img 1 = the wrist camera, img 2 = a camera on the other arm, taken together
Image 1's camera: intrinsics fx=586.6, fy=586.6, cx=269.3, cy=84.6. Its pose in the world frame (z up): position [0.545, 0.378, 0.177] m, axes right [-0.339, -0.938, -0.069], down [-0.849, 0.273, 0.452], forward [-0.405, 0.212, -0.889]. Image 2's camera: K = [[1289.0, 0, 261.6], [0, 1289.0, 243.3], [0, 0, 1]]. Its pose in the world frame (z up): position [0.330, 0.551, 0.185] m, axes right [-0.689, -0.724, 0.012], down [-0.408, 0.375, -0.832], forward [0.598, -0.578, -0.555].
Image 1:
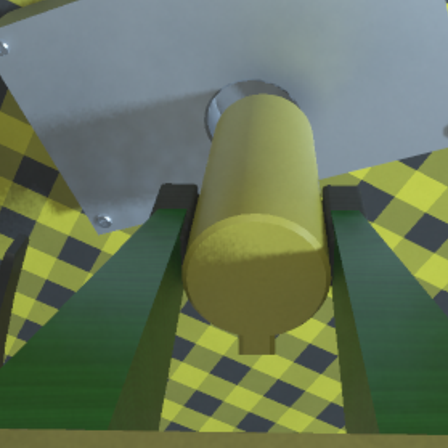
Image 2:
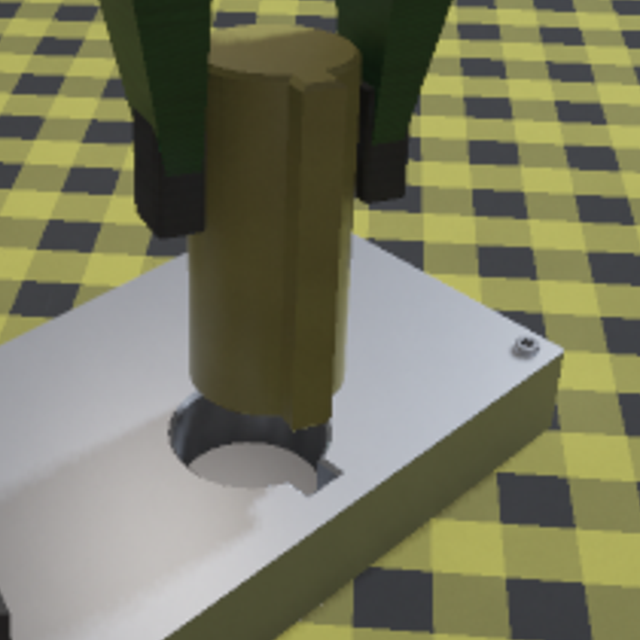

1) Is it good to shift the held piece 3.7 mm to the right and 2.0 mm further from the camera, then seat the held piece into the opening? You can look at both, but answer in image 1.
Not yet. That move goes the wrong way. Swing the held piece's tail end 2° to the left and 7° further from the camera, pivoting on its tip. Twist it 20° anticlockwise, as seen from its tail end. Move the held piece 3.7 mm to the left and 2.0 mm further from the camera. Then guide it straight in.
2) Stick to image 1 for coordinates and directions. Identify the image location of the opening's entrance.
(253, 123)
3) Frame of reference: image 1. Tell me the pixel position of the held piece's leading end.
(263, 138)
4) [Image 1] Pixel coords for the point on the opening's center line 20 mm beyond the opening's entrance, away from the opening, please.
(246, 160)
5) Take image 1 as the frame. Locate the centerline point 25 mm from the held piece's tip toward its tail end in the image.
(261, 181)
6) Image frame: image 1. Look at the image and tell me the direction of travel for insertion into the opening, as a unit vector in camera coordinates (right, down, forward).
[0.07, -0.45, 0.89]
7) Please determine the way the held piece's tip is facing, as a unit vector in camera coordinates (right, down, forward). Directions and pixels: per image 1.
[0.01, -0.35, 0.94]
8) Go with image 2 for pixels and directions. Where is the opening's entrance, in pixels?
(250, 430)
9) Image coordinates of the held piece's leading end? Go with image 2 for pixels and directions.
(267, 376)
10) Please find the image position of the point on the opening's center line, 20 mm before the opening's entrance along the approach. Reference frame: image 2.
(251, 346)
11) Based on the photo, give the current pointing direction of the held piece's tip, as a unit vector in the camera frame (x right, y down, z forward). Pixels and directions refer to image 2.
[-0.02, 0.90, 0.44]
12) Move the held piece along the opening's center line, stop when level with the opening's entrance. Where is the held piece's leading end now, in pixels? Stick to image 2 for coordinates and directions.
(266, 419)
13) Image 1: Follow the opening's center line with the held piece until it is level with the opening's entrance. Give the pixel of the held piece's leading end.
(266, 120)
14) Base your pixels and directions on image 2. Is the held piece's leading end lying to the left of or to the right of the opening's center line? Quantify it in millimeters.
Right, 3.0 mm
